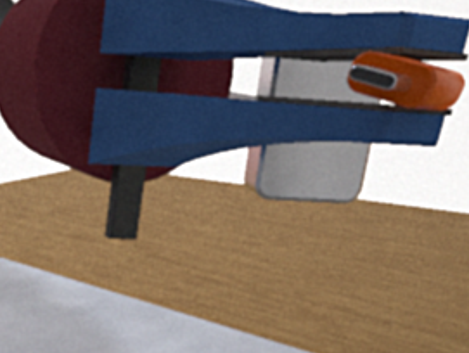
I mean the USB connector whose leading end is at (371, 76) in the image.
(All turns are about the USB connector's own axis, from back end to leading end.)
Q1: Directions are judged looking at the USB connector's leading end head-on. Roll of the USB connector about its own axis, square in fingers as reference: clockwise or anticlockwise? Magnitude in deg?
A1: Clockwise, 12 degrees
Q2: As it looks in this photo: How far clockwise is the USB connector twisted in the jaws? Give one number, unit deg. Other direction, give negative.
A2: 12
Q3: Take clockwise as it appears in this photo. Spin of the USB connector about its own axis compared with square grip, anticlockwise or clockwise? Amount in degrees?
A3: Clockwise, 12 degrees
